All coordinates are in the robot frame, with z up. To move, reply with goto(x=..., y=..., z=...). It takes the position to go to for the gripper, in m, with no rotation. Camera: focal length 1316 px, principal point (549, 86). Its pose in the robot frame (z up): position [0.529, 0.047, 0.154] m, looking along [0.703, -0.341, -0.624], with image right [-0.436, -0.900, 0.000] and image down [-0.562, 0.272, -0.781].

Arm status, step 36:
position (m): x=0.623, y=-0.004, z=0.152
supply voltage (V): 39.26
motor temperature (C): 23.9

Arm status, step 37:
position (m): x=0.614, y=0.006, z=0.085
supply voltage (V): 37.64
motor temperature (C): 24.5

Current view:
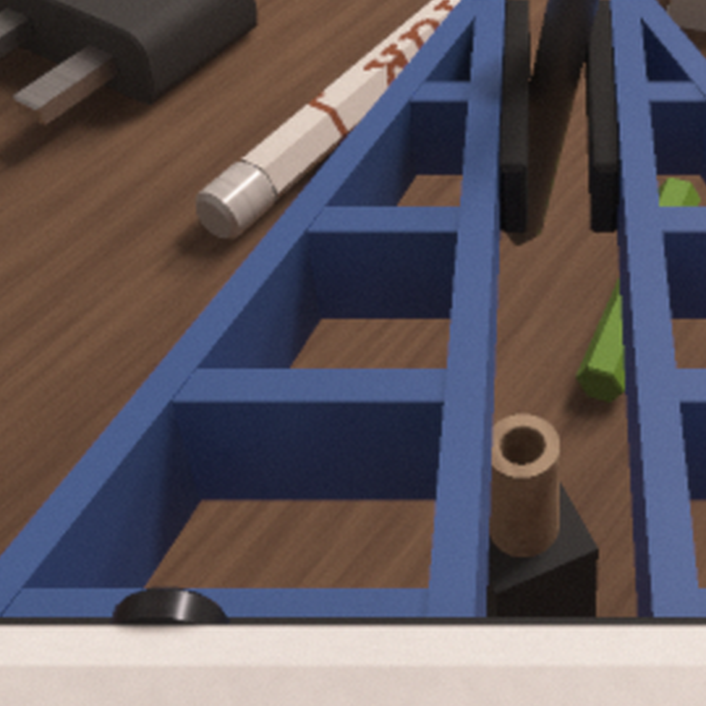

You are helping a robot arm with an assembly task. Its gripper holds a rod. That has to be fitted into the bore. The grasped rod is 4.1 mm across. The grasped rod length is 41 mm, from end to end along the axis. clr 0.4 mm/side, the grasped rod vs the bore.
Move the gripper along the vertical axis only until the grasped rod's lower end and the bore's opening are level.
goto(x=0.614, y=0.006, z=0.056)
